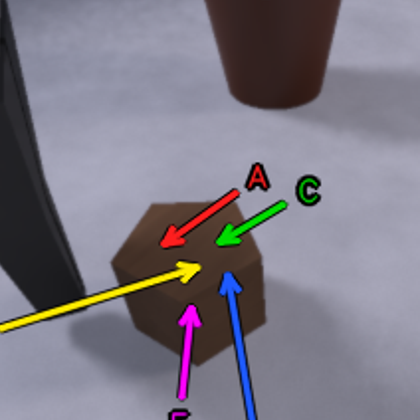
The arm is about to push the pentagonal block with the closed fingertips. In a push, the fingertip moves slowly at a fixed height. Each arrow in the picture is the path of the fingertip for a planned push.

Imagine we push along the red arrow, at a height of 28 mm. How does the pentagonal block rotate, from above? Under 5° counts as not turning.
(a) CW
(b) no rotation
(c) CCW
c
